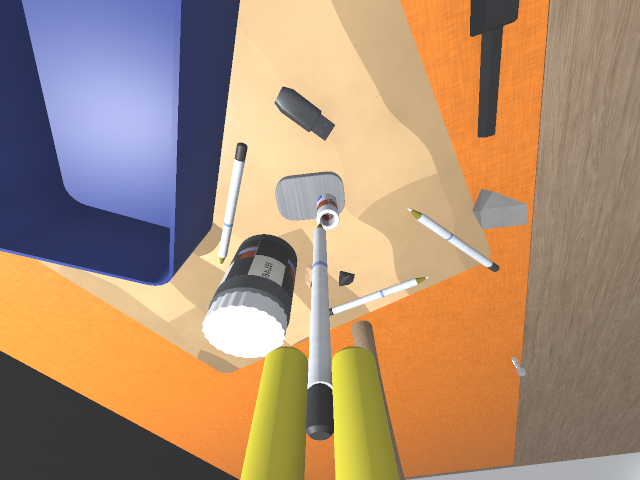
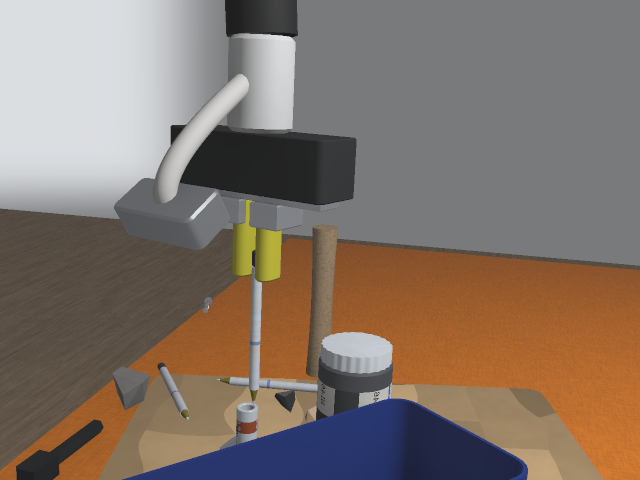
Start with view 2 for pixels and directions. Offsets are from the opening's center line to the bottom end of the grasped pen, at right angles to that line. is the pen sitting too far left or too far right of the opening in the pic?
too far right
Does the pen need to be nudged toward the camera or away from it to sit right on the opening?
Away from it
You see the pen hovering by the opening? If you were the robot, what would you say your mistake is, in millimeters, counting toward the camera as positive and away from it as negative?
+3.2 mm
